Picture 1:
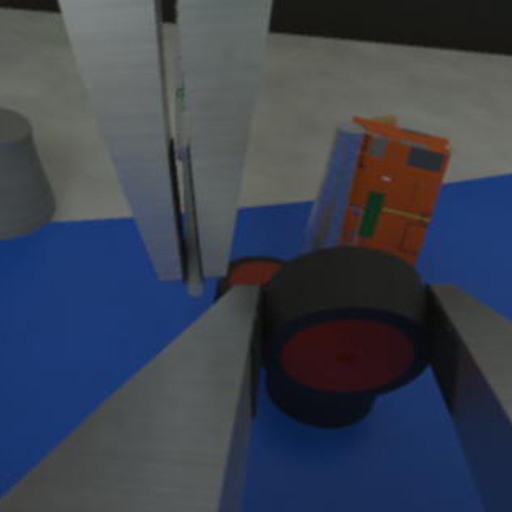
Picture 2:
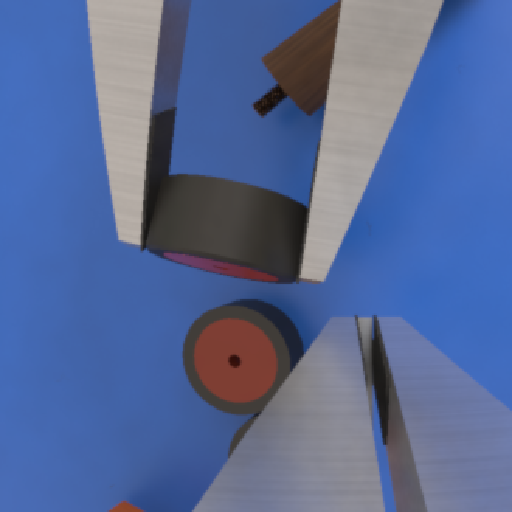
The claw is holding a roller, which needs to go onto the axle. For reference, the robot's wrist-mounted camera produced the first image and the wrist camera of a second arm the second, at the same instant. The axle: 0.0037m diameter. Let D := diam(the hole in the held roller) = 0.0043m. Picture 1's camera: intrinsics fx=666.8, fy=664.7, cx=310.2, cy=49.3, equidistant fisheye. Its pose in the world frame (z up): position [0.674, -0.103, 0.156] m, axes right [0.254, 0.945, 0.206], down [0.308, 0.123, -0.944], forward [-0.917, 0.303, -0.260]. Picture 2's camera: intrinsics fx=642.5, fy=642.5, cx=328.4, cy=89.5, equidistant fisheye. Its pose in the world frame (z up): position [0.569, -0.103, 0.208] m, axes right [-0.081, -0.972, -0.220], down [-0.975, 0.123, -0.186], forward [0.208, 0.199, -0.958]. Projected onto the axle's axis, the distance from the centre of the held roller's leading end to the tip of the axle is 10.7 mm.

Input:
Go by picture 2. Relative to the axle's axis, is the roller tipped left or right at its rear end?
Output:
right

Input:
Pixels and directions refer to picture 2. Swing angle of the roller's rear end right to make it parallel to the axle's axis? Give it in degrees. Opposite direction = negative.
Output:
-9

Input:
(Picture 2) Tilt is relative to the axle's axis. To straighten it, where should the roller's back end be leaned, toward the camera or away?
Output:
It should be leaned away from the camera.

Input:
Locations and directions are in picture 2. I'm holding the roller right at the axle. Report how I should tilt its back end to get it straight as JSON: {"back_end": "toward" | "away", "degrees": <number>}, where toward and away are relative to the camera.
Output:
{"back_end": "away", "degrees": 3}

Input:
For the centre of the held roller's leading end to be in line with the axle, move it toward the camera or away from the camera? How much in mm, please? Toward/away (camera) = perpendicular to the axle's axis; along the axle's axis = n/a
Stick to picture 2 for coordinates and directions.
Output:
4.4 mm away

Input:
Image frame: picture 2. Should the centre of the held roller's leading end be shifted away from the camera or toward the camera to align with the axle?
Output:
away
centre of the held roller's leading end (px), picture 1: (344, 297)
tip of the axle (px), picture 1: (195, 291)
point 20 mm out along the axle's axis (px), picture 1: (200, 360)
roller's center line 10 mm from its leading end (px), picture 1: (346, 331)
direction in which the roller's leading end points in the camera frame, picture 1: [0.00, -0.50, 0.87]
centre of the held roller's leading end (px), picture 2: (220, 268)
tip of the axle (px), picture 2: (364, 317)
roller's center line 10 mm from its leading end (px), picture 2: (229, 227)
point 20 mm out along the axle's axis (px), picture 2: (363, 237)
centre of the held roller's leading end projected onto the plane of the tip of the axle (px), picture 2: (218, 312)
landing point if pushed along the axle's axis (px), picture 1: (335, 262)
